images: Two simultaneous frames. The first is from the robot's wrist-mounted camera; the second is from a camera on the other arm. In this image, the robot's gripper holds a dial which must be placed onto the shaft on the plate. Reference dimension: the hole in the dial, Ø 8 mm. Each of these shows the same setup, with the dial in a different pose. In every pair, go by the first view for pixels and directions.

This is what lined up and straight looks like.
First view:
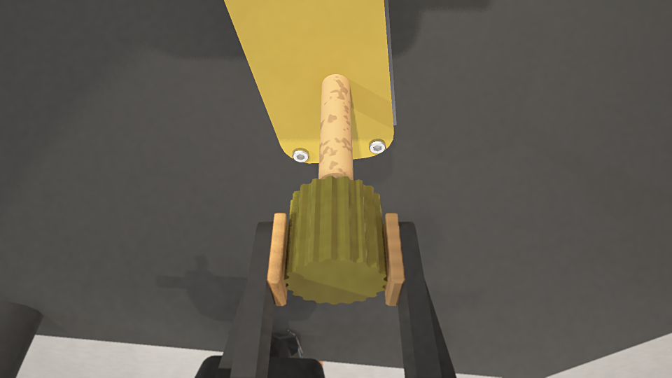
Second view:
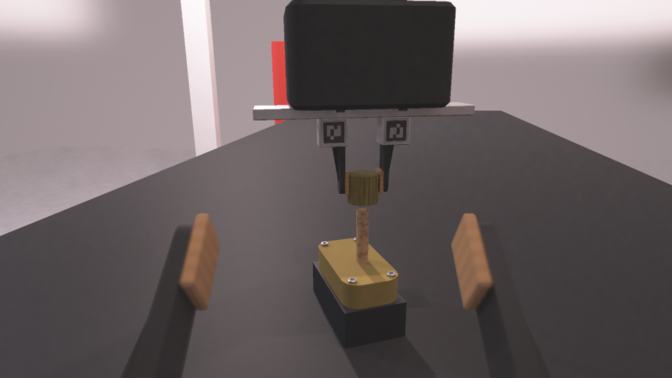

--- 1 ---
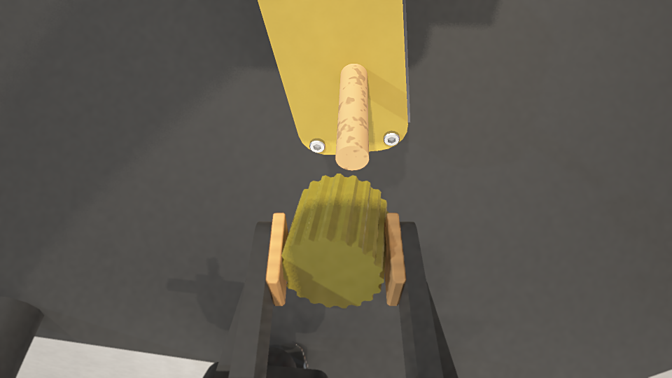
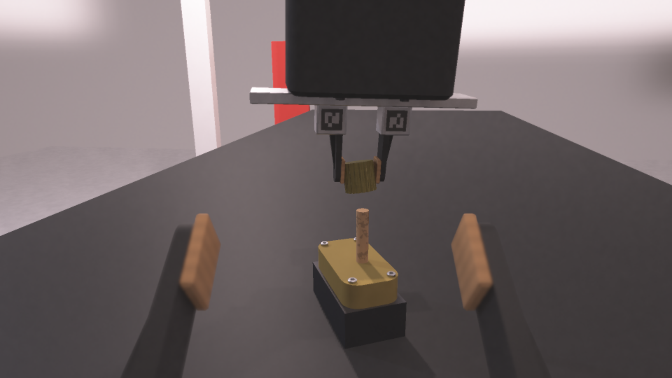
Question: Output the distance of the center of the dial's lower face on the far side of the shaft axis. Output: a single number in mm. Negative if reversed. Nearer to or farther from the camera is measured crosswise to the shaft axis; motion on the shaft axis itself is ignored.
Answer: 2.5
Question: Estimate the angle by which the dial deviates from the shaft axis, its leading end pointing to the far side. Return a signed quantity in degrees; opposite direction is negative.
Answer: 9
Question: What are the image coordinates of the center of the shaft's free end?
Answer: [352, 158]

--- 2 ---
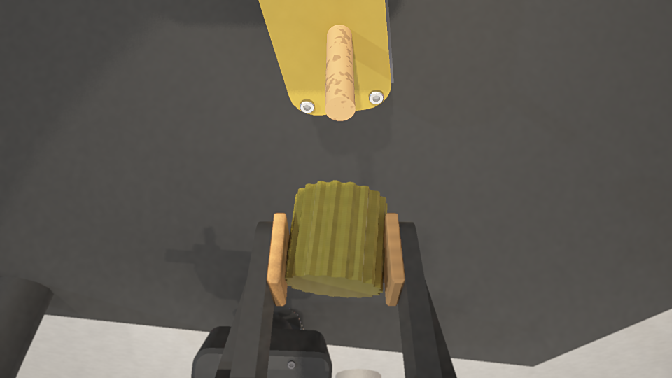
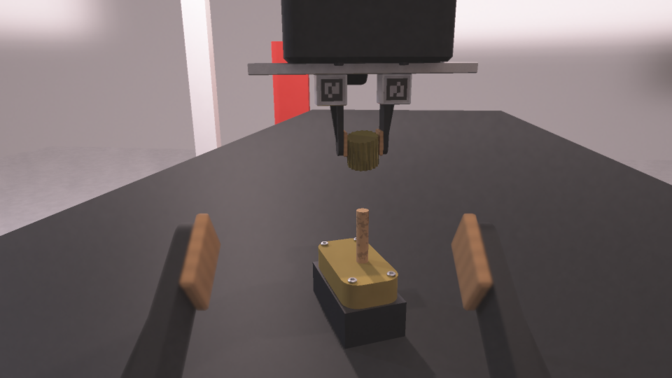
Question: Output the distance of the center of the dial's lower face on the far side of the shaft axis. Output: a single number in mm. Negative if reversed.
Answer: -0.1
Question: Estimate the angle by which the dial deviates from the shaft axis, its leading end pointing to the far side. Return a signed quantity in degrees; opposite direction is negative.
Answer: -14
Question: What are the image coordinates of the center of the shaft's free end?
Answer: [340, 109]

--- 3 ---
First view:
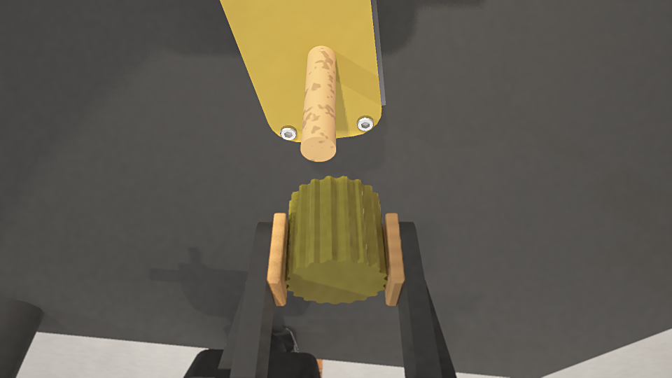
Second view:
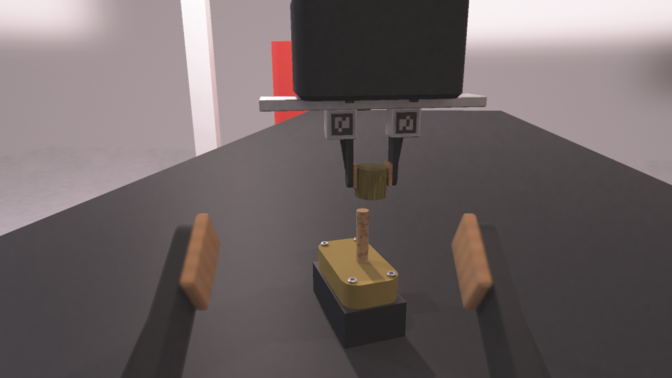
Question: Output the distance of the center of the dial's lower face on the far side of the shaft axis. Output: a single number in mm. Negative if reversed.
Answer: 5.3
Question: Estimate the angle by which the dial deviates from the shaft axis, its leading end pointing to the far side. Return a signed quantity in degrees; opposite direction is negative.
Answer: -1
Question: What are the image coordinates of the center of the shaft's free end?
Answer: [318, 149]
